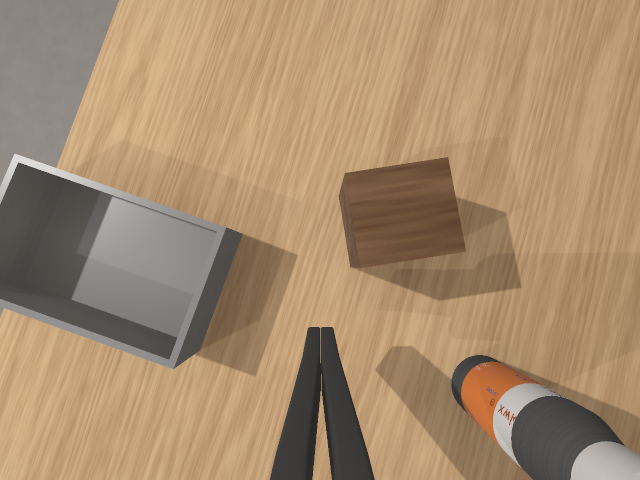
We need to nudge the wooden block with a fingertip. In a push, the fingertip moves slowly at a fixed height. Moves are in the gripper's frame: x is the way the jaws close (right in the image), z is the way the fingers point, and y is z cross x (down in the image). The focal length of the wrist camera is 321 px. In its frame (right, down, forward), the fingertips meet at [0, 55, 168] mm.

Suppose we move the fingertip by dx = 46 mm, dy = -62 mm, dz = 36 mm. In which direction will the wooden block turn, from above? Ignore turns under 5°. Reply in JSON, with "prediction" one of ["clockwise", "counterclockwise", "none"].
{"prediction": "clockwise"}
